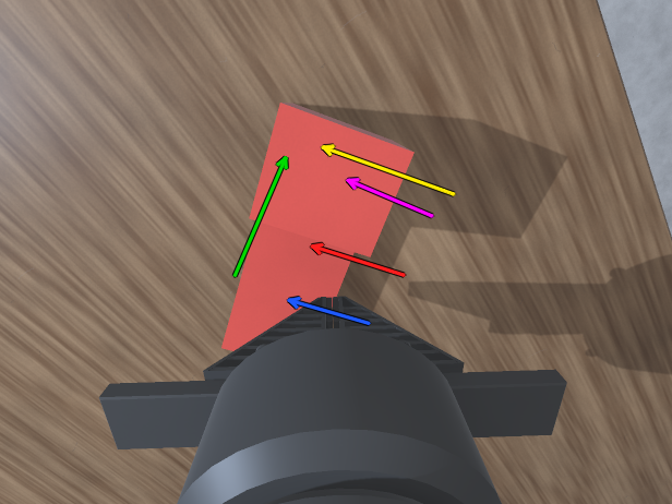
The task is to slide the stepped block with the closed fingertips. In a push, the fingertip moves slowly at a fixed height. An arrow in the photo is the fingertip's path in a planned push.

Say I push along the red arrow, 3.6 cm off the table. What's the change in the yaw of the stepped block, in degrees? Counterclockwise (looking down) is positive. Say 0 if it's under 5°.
0
